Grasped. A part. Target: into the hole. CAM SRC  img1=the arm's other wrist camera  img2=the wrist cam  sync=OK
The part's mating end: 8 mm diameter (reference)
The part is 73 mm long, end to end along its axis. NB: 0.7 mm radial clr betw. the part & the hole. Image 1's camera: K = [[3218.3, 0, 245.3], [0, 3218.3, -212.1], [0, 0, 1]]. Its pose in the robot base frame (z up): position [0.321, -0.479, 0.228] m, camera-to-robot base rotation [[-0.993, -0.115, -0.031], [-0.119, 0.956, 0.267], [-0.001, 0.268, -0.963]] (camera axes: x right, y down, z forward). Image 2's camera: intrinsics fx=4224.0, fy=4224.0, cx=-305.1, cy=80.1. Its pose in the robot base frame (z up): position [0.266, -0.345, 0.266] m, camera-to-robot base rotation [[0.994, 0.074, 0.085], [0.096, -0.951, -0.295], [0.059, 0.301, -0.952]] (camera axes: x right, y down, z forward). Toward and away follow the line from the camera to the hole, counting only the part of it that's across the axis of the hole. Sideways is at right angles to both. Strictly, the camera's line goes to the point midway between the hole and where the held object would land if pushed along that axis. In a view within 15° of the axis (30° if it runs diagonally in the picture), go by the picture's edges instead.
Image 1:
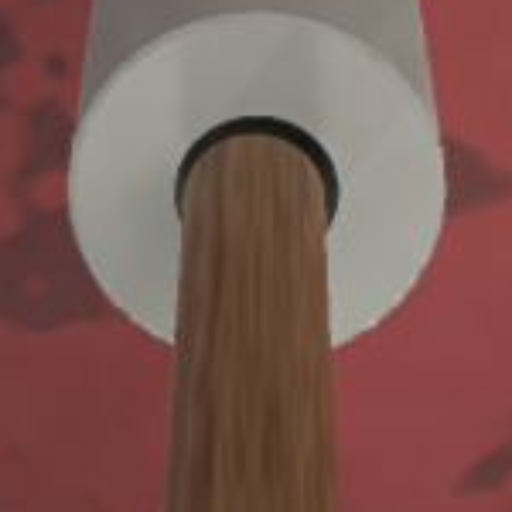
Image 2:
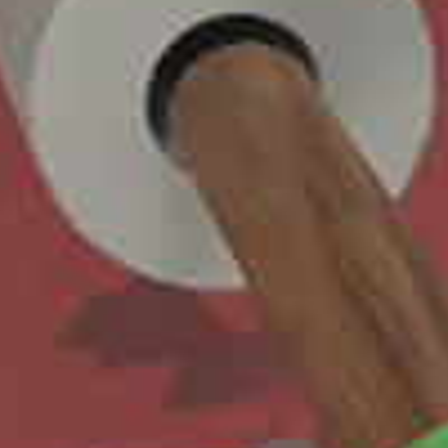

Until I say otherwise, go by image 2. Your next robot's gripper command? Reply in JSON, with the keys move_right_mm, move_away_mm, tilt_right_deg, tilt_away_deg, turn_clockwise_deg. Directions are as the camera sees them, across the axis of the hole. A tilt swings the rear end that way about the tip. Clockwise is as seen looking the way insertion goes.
{"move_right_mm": 0.0, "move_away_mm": -0.4, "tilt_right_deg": 0, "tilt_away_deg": 0, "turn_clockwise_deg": 0}
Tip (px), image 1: (254, 200)
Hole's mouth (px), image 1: (256, 192)
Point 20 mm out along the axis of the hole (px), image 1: (257, 346)
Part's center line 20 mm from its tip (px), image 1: (252, 356)
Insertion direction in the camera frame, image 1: [0.00, -0.27, 0.96]
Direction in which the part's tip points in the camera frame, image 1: [0.01, -0.27, 0.96]
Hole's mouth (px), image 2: (234, 99)
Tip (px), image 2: (243, 115)
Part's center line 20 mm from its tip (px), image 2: (322, 246)
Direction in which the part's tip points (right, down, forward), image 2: [-0.06, -0.30, 0.95]
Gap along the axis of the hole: 1.8 mm
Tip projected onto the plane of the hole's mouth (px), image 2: (237, 105)
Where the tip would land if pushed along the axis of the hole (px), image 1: (254, 187)
